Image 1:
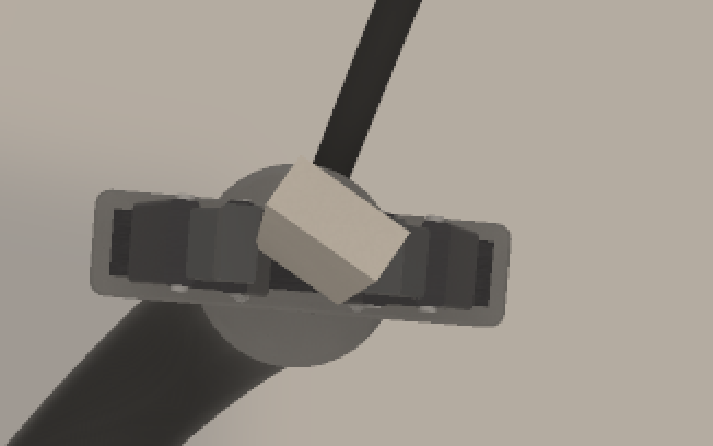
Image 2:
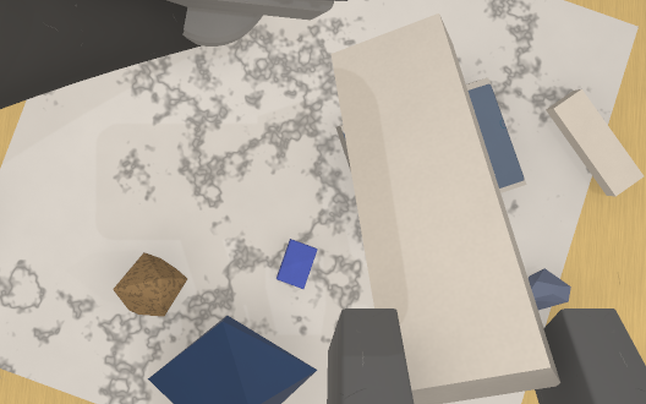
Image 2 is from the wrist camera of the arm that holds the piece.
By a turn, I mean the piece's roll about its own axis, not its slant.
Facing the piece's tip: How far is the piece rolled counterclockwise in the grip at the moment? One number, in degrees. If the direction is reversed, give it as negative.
-30
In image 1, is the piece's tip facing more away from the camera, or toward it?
toward
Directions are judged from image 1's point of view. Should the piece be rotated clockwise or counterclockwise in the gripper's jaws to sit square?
counterclockwise
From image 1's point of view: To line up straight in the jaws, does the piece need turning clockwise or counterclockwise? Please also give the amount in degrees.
30 degrees counterclockwise
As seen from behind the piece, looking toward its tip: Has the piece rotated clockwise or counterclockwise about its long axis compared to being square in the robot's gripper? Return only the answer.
counterclockwise
